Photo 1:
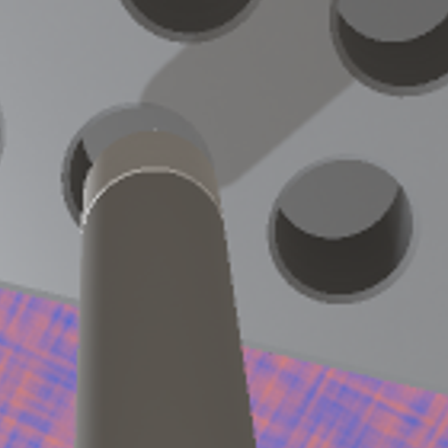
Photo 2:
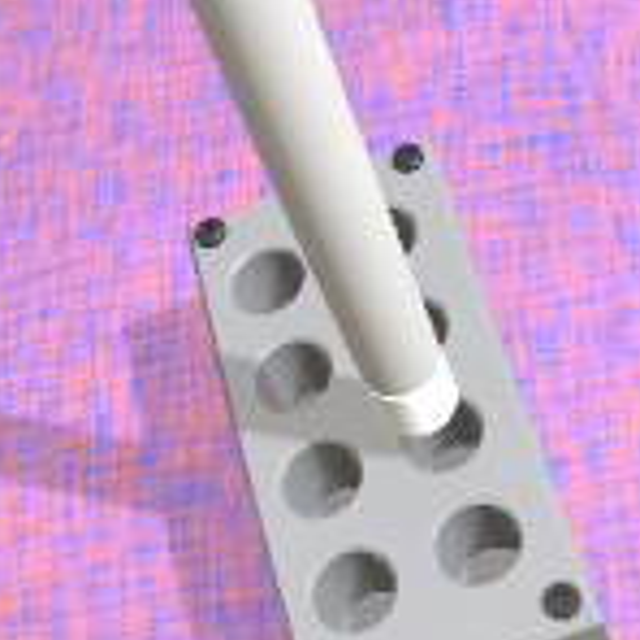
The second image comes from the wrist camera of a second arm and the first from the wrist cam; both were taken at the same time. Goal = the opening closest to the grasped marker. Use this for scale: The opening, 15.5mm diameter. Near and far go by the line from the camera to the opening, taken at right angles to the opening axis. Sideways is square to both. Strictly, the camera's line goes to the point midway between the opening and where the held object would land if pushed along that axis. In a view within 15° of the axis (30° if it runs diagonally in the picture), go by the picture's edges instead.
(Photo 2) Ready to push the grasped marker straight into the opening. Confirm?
No. Tilt the grasped marker's tail end 3° to the near side, pivoting on its leading end. Move the grasped marker 1.3 mm right and 1.6 mm to the near side. Then slide it straight in.
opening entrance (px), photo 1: x=137, y=180
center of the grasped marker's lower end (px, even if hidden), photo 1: x=150, y=196
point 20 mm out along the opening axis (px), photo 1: x=129, y=239
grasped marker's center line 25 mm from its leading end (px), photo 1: x=155, y=280
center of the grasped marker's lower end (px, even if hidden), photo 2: x=419, y=404
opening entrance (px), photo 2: x=439, y=431
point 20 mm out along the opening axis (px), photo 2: x=415, y=378
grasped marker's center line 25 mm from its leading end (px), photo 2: x=385, y=326
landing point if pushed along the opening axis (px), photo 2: x=429, y=428
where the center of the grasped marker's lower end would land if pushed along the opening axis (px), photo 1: x=153, y=171
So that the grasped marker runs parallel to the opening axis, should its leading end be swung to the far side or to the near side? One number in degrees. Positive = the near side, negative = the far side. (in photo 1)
0
